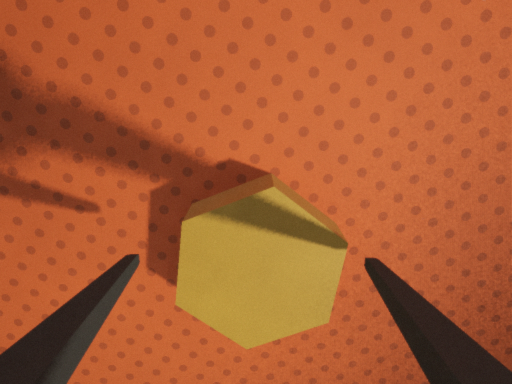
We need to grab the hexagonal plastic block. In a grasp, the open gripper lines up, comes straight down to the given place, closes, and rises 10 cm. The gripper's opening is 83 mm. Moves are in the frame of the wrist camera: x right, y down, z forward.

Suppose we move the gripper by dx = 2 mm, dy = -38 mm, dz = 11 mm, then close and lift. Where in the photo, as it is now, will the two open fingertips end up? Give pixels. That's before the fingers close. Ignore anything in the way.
[154, 159] and [360, 162]

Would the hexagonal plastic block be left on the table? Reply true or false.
true
